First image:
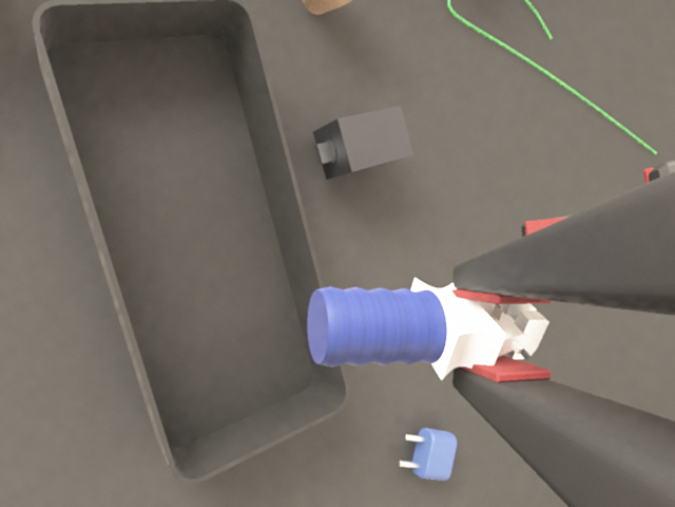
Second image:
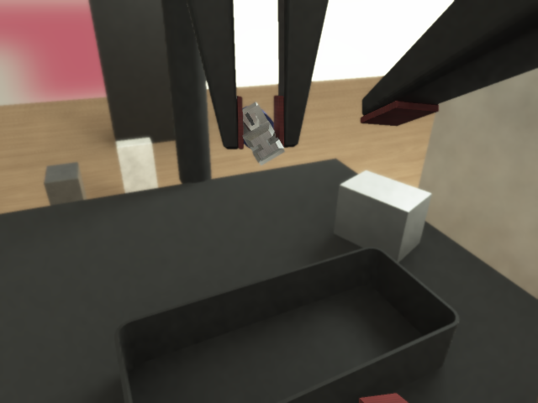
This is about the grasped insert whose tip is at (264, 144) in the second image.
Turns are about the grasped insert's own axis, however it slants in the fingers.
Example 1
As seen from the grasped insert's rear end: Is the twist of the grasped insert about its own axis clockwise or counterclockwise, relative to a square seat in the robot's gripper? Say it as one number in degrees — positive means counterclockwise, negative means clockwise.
-29
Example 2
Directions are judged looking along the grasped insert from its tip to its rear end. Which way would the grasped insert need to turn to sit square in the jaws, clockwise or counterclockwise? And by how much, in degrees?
Clockwise, 29 degrees
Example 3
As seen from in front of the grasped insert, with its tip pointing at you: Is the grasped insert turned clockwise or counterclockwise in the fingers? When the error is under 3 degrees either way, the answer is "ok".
Counterclockwise
